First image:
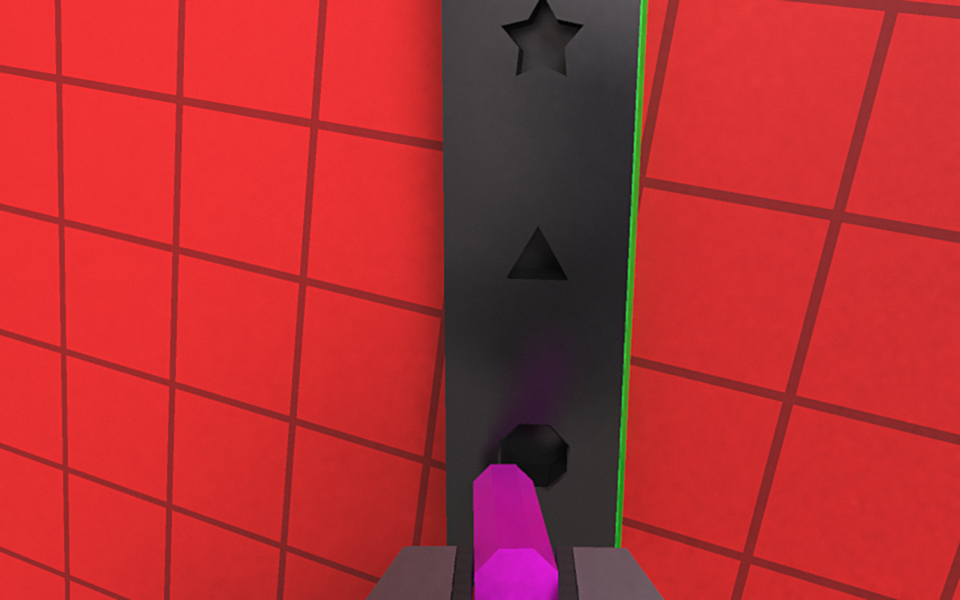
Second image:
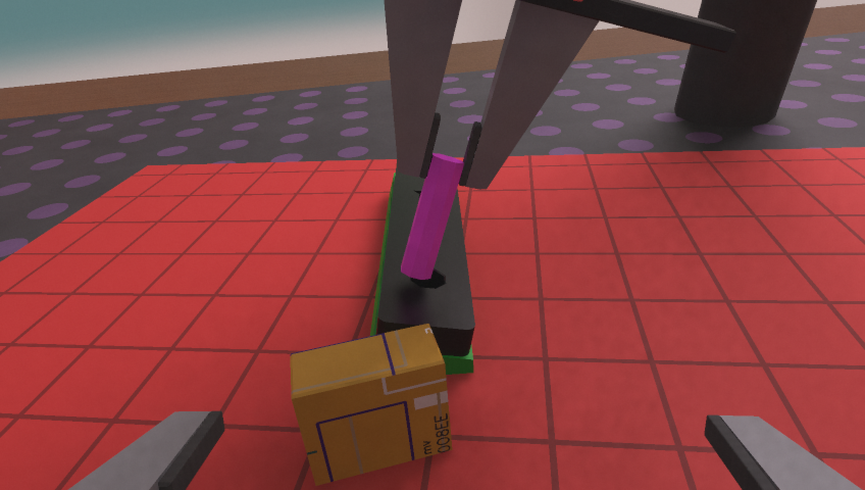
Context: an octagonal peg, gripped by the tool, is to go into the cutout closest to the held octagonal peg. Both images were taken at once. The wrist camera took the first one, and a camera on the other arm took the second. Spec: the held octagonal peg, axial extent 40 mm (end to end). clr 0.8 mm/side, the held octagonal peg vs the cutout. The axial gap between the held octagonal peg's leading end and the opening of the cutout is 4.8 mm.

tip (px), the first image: x=503, y=493
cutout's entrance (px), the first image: x=533, y=457
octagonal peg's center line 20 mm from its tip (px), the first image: x=508, y=533
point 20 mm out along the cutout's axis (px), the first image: x=524, y=513
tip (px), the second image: x=415, y=272
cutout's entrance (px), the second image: x=428, y=277
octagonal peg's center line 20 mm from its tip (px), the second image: x=431, y=218
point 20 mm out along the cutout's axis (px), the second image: x=435, y=228
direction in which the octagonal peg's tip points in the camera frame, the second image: [-0.27, 0.92, 0.29]
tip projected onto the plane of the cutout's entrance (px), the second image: x=413, y=284
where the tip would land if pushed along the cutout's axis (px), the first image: x=505, y=481

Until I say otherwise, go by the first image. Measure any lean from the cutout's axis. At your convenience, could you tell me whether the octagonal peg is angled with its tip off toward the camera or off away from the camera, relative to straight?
Away

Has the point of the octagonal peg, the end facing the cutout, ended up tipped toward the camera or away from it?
Away from it

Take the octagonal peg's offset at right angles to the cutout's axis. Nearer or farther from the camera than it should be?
farther

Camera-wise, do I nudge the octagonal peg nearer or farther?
nearer

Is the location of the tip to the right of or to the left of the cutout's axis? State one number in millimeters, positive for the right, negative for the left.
-4.1

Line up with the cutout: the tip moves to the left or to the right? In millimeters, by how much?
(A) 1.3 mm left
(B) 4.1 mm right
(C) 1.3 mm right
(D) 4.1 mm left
B

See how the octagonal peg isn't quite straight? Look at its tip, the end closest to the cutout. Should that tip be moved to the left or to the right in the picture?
Right
